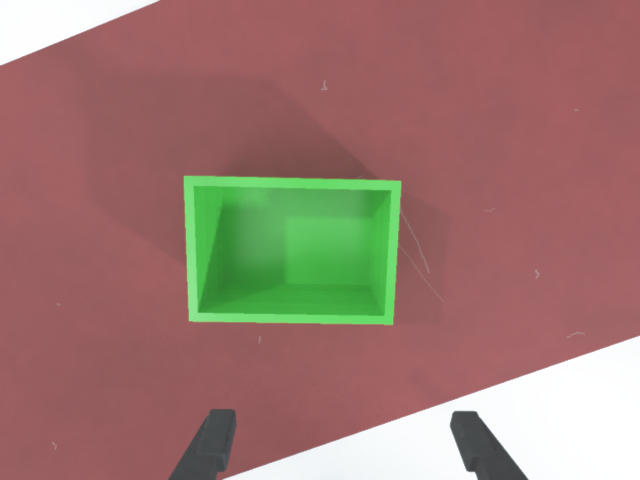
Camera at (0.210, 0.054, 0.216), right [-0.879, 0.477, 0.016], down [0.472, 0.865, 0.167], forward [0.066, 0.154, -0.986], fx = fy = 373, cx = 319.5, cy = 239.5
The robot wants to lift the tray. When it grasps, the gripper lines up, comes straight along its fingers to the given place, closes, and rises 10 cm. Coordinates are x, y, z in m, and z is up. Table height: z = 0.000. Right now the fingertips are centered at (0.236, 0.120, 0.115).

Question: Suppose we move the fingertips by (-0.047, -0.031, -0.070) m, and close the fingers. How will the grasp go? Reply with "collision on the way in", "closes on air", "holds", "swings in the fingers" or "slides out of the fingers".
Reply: holds

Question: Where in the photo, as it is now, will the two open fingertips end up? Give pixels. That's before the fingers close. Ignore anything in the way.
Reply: (321, 222) and (458, 224)

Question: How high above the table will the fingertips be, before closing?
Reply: 0.045 m

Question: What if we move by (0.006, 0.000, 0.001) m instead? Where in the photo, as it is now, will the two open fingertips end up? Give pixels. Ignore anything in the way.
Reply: (219, 428) and (434, 429)
